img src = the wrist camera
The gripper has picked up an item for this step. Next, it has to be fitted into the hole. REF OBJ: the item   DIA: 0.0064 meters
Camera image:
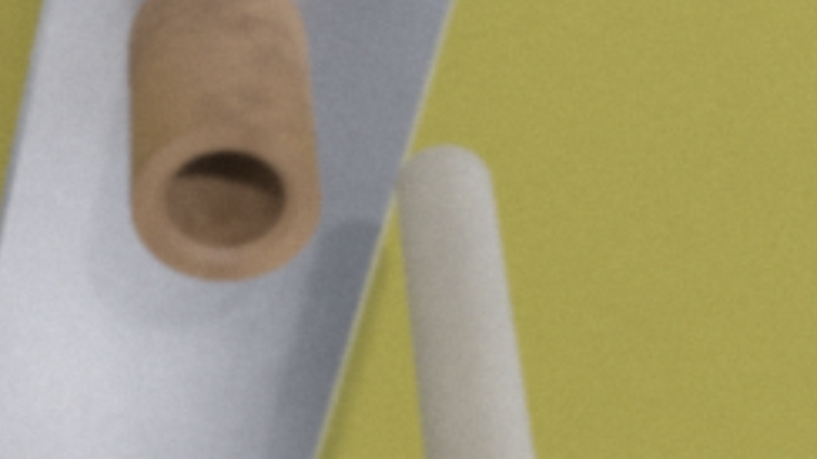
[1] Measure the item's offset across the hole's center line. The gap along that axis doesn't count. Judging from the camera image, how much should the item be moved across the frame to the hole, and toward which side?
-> 14.7 mm toward the left
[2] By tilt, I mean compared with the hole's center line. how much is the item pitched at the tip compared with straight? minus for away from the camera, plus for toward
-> -4.8°
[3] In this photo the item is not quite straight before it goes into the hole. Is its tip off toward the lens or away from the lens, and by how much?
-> Away from the lens, 4.8°
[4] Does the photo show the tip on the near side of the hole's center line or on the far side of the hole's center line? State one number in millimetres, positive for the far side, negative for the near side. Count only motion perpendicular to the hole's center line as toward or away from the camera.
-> -2.5
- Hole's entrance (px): [225, 206]
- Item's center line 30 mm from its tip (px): [478, 451]
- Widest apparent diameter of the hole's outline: 122 px
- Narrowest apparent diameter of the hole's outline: 97 px
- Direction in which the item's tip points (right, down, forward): [0.00, -0.52, 0.85]
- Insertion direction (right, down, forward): [-0.01, -0.59, 0.81]
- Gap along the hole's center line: 3.5 mm
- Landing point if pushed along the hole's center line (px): [438, 156]
